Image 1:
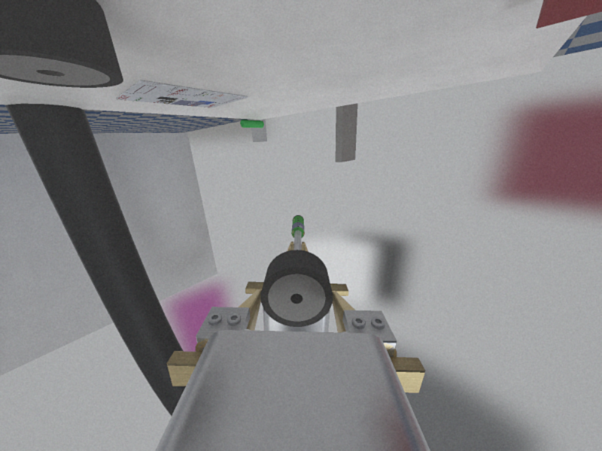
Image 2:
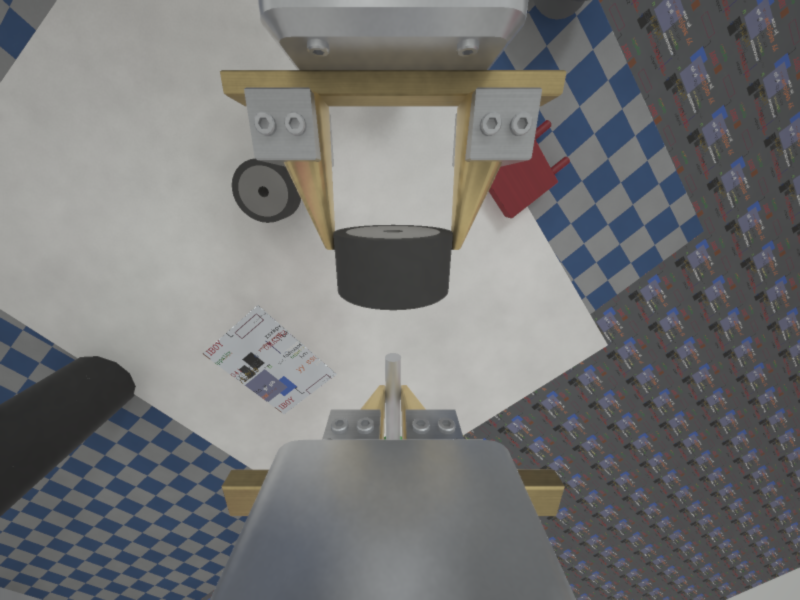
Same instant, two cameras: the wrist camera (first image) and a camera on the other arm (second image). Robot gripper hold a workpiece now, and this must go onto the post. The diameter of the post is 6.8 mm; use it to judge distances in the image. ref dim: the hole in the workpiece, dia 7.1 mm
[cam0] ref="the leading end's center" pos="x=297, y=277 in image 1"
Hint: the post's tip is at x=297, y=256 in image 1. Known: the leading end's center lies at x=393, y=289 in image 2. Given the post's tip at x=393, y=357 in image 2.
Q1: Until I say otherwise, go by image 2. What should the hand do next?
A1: It's lined up and straight, so guide it straight on.
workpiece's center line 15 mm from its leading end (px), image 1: x=296, y=291
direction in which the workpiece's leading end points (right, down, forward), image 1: [0.02, -0.33, 0.94]
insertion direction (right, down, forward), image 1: [0.02, -0.33, 0.94]
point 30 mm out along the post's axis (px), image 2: x=393, y=288
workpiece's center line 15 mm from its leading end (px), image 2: x=393, y=250
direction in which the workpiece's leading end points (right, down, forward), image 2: [0.00, 0.94, 0.35]
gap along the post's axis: 0.0296 m
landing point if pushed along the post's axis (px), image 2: x=393, y=357
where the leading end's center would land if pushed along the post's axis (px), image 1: x=297, y=256
